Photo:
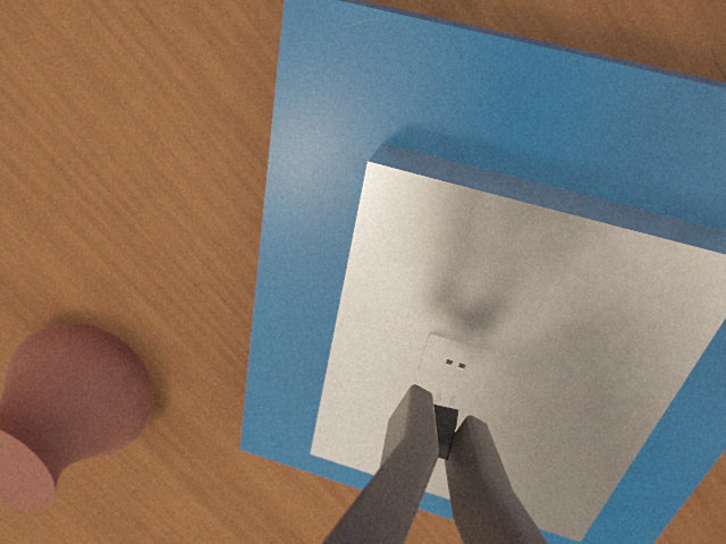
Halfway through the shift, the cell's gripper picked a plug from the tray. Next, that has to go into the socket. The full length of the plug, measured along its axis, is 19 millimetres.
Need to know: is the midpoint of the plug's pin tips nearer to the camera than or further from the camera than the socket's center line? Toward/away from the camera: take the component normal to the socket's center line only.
Further

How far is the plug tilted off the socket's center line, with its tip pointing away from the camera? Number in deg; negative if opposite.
1

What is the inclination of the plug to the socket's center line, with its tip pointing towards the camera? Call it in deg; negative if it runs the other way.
-1

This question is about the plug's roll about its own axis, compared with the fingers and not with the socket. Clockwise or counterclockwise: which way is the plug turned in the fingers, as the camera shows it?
counterclockwise

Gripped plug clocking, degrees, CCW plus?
+27°

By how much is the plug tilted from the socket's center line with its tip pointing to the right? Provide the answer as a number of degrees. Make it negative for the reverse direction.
5

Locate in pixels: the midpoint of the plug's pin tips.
x=446, y=394

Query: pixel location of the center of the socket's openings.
x=455, y=364

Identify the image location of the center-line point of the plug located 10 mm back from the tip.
x=439, y=421

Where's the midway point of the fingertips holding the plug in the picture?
x=437, y=424

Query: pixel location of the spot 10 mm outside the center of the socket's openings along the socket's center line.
x=452, y=388

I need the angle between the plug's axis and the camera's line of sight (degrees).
40°

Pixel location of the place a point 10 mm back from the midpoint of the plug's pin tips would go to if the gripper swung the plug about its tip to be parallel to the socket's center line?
x=442, y=422

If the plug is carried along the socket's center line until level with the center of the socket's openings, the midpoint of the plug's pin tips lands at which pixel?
x=450, y=366
